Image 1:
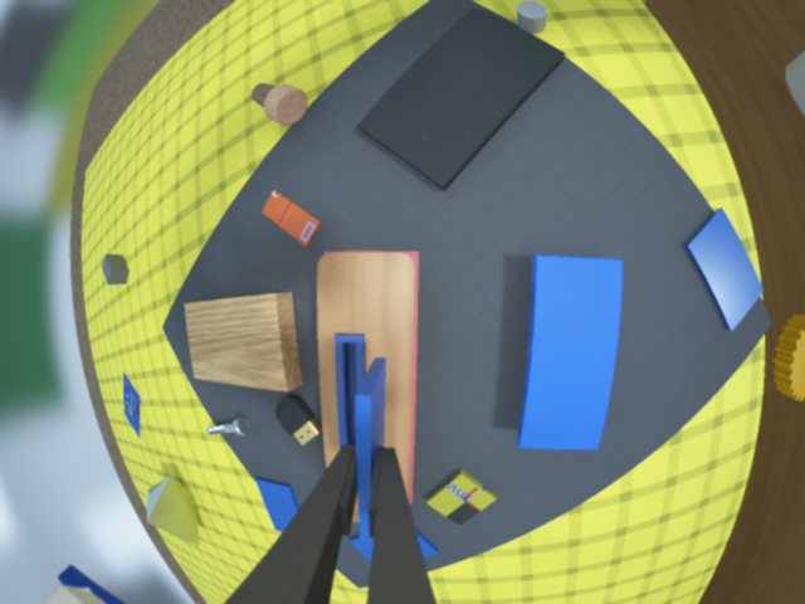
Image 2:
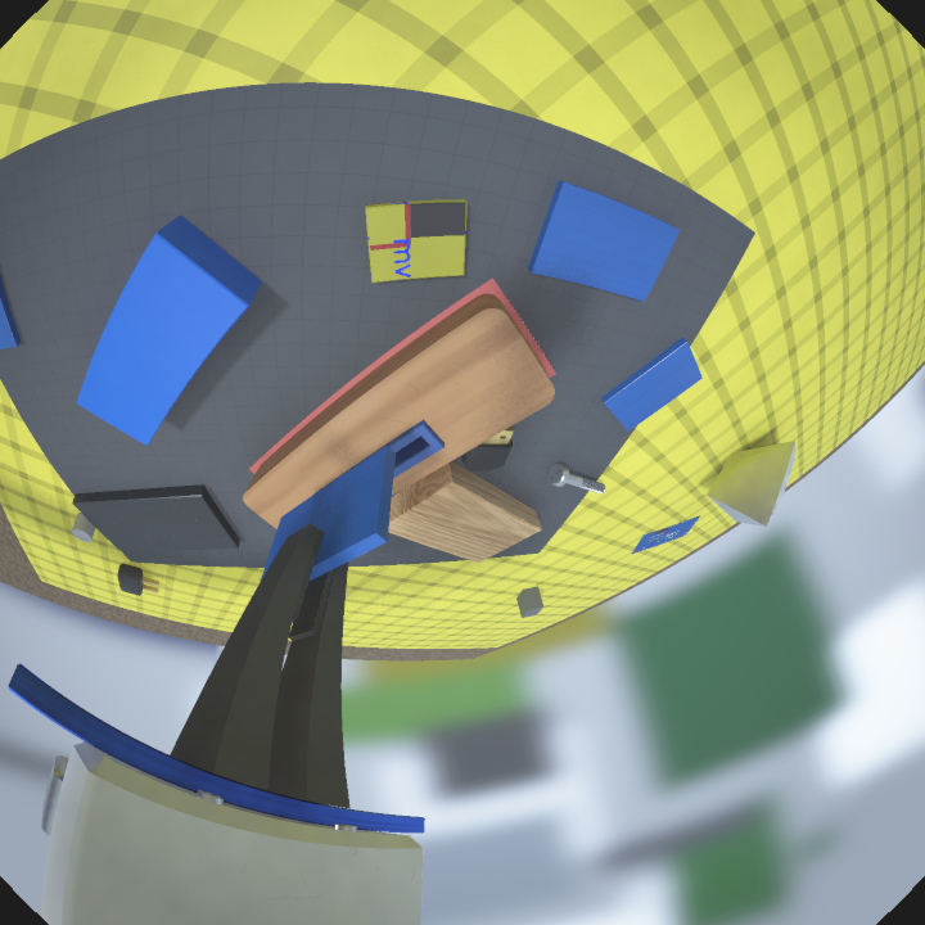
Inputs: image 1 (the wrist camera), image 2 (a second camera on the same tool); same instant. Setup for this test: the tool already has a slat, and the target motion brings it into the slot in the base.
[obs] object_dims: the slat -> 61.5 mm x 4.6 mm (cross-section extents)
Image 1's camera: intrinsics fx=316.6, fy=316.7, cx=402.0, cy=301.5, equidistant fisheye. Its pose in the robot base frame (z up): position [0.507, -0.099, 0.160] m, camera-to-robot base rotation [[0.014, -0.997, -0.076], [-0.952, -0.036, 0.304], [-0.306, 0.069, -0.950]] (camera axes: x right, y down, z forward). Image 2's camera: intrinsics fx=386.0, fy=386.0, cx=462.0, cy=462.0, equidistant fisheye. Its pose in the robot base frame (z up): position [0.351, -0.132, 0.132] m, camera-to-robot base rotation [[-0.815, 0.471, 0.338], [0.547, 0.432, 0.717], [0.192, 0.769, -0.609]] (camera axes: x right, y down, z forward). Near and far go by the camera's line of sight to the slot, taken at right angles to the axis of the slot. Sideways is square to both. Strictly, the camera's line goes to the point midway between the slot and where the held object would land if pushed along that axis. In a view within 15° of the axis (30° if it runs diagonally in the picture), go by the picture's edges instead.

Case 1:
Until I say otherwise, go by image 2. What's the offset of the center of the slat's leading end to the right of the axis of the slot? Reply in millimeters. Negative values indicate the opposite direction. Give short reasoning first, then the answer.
Leading end at (332,488), slot at (371,476)
Gap along the axis ≈ 23.2 mm
Pushed straight in, it lands at (344,452)
Its miss has a component of 32.2 px left
Scale that way ≈ 2.26 px/mm
Offset = 32.2 / 2.26 = 14.2 mm
Answer: -14.2

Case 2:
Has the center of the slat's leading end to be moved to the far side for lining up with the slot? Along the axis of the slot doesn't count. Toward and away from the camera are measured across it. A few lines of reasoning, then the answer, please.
Image 2: leading end at (332,488), slot at (371,476)
Image 1: leading end at (379,424), slot at (350,403)
Let g be the gap along the axis, d the offset away from image 2's camera, and s the offset to the right in image 2
s ≈ -14.2 mm
In image 2 it looks 8.3 mm out along the axis: 0.66 g + 0.75 d + 0.05 s = 8.3
In image 1 it looks 3.6 mm out along the axis: 0.42 g - 0.52 d + 0.74 s = 3.6
Solving: g = 23.2 mm, d = -8.4 mm
Answer: Yes

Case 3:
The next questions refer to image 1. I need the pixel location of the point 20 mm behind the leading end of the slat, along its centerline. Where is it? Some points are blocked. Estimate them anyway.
(372,449)

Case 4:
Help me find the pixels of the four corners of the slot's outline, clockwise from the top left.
(343,343), (355,343), (358,456), (347,455)

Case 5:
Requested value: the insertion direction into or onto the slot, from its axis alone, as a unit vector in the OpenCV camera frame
[0.01, -0.08, 1.00]

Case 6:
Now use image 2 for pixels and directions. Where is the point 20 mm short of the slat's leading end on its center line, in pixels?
(322,527)

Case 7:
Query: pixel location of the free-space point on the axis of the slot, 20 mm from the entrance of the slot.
(363,507)

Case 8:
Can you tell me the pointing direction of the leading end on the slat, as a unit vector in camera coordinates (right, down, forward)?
[-0.07, -0.62, 0.78]

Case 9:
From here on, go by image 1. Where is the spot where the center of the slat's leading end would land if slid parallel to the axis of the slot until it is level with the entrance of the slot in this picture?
(383,404)
